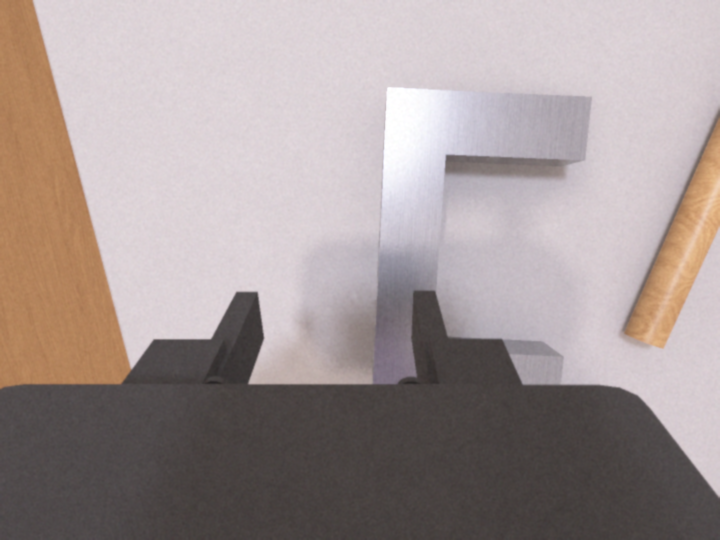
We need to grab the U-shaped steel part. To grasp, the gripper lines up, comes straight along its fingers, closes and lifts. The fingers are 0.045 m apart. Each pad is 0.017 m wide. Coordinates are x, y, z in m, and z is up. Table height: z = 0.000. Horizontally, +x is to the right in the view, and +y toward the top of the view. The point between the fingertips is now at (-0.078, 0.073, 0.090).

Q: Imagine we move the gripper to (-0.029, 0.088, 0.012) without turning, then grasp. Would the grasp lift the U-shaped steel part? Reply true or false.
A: false

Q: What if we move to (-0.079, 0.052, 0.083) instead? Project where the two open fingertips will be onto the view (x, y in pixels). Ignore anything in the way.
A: (265, 373) and (404, 373)

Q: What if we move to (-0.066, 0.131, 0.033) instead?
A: (320, 146) and (429, 145)
